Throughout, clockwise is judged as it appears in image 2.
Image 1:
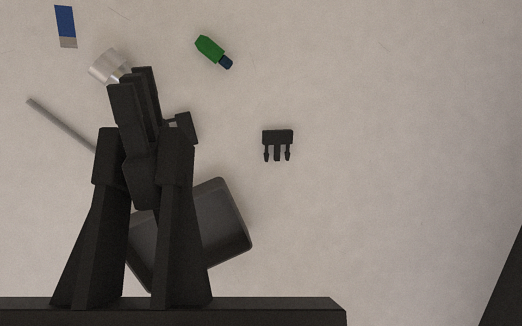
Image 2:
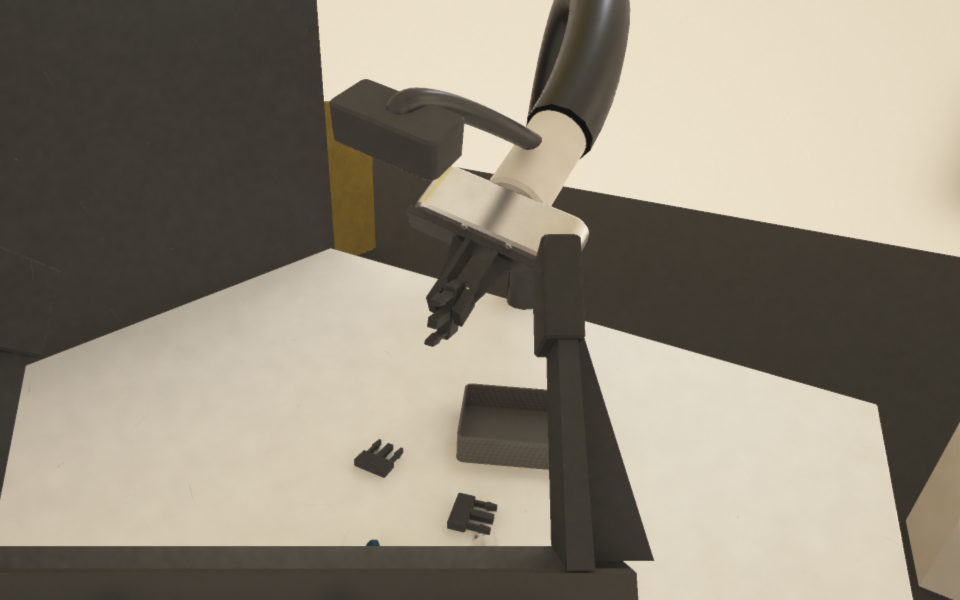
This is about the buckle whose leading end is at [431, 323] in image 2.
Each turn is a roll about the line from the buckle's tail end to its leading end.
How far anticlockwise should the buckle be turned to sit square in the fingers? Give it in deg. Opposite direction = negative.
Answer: -9

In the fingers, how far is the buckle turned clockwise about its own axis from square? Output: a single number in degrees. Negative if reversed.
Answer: -9
